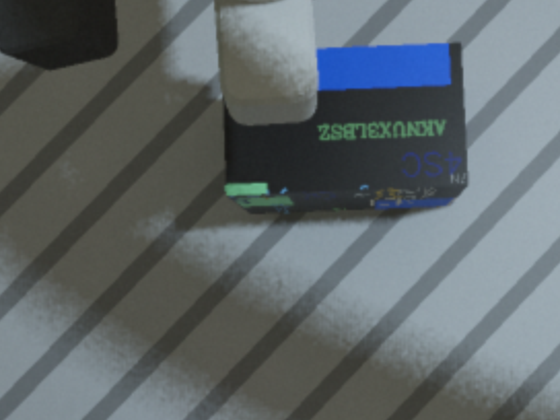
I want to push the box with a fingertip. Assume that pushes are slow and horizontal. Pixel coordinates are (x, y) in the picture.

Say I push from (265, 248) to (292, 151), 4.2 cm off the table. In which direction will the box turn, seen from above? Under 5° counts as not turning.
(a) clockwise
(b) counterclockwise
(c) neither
a
